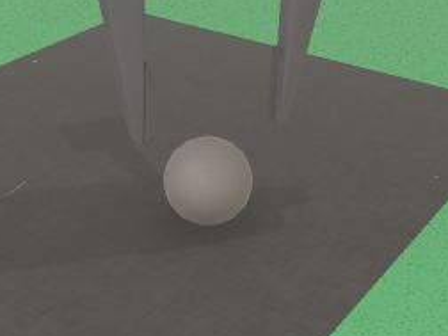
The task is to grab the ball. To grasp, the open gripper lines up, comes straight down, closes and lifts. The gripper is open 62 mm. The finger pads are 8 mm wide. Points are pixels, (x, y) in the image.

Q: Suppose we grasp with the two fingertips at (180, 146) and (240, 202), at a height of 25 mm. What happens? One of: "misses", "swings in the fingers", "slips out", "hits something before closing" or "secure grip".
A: secure grip
